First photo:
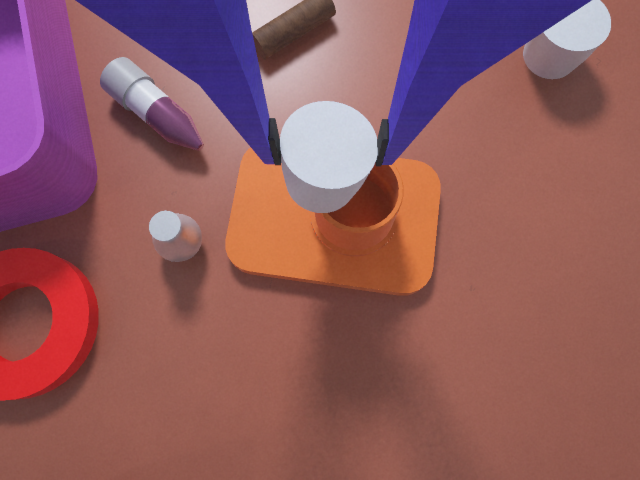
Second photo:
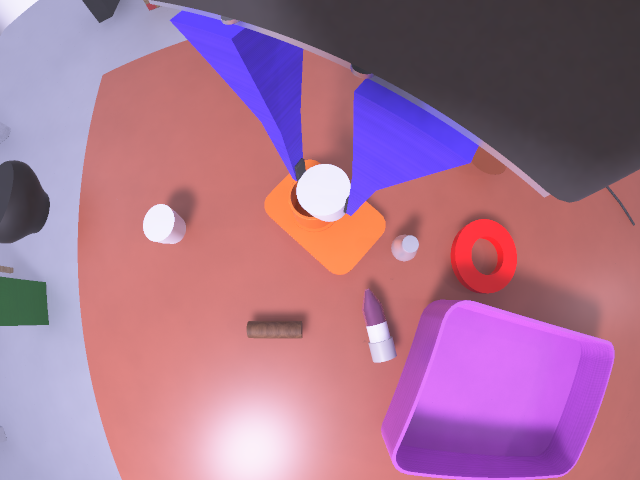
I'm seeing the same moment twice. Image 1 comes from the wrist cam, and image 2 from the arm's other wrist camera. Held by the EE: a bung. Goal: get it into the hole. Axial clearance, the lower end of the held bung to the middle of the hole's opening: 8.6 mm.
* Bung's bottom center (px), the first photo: (320, 180)
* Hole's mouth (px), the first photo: (358, 189)
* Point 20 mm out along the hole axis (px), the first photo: (362, 167)
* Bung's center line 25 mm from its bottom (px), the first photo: (329, 144)
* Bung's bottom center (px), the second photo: (329, 202)
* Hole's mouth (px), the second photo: (312, 195)
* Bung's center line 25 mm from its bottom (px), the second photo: (323, 189)
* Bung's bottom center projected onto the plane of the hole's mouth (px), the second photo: (329, 206)
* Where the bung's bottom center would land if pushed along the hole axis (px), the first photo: (320, 189)
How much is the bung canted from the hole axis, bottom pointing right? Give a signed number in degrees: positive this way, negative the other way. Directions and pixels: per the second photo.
8
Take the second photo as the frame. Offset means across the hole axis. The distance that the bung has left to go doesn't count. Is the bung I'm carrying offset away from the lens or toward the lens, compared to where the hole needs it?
It's offset toward the lens.
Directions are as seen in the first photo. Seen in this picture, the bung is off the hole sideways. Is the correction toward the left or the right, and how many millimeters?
Toward the right, 13.5 mm
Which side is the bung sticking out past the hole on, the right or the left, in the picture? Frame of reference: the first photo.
left
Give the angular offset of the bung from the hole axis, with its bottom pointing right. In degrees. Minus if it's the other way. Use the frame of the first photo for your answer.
-6
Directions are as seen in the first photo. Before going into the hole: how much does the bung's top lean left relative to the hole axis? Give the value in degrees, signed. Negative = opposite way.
-6
